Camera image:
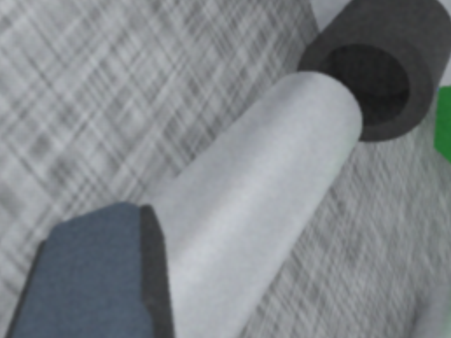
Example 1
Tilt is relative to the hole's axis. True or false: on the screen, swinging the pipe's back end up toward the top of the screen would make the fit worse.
True
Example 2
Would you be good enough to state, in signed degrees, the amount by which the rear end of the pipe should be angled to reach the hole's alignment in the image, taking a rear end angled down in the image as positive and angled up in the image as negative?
+4°
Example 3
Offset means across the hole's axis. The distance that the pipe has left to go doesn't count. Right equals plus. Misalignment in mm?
-7 mm
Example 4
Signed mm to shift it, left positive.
-7 mm
